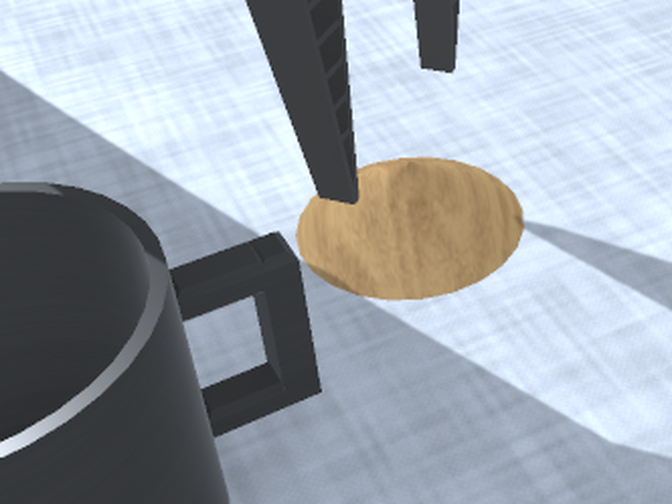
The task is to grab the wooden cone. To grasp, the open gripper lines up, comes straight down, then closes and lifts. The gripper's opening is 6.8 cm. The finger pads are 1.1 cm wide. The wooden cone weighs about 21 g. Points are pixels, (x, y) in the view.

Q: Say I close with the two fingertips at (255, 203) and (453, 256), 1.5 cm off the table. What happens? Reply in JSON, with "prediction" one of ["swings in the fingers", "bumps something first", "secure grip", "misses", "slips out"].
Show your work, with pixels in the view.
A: Way in: clear.
Between the pads: nothing. They close 0.4 cm short of it.
Answer: {"prediction": "misses"}
